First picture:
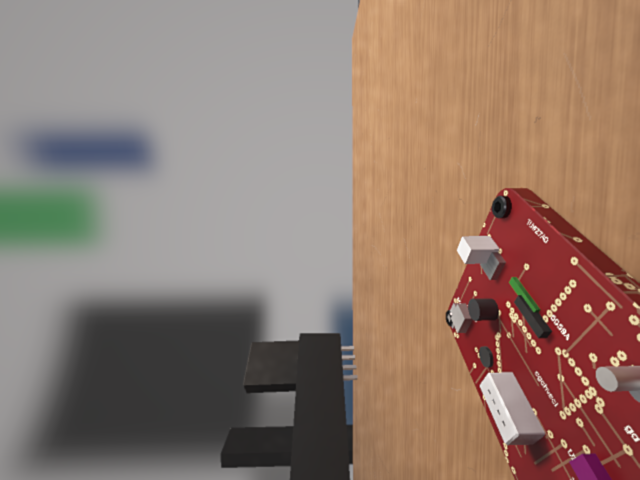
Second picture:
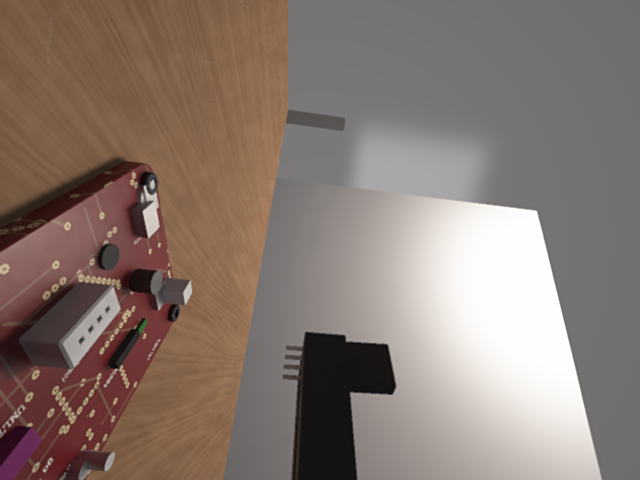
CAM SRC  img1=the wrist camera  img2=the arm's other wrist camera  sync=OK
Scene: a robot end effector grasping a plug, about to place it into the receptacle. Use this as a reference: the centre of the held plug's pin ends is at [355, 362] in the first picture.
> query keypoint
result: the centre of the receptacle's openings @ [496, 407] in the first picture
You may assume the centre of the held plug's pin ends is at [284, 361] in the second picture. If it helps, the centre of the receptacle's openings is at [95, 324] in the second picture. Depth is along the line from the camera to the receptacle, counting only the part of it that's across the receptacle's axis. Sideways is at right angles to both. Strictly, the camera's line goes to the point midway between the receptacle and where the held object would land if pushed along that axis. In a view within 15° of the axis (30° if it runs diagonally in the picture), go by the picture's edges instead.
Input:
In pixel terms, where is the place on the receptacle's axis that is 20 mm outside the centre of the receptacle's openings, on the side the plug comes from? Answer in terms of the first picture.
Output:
[418, 409]

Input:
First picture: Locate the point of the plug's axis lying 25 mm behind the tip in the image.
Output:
[252, 366]

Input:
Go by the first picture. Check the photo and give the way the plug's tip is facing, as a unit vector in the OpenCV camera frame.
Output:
[1.00, -0.05, -0.01]

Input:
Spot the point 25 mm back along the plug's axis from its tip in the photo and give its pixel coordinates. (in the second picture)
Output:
[387, 368]

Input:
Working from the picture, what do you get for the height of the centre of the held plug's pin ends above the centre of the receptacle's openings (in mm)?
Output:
37 mm

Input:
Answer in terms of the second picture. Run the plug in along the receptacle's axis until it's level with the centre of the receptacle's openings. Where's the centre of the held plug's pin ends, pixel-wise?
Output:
[127, 346]

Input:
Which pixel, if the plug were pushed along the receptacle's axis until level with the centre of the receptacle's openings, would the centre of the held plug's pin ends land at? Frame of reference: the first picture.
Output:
[506, 359]

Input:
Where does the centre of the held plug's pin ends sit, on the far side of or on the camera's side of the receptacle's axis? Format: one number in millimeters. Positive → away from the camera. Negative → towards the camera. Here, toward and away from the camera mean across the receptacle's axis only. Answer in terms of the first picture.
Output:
-10

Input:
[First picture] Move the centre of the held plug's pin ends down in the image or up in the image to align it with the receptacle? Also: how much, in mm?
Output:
down, 11 mm

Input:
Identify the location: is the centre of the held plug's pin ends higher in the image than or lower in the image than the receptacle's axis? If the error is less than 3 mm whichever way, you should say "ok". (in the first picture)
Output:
higher

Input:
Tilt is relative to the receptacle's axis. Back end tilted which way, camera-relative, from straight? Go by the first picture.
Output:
Away from the camera.

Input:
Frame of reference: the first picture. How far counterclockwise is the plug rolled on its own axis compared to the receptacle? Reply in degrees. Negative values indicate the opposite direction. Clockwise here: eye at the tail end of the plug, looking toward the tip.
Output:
3

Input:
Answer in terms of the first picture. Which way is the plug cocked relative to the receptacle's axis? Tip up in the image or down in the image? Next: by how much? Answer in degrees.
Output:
up, 1°

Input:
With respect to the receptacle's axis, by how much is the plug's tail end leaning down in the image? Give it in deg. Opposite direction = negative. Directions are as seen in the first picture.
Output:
1
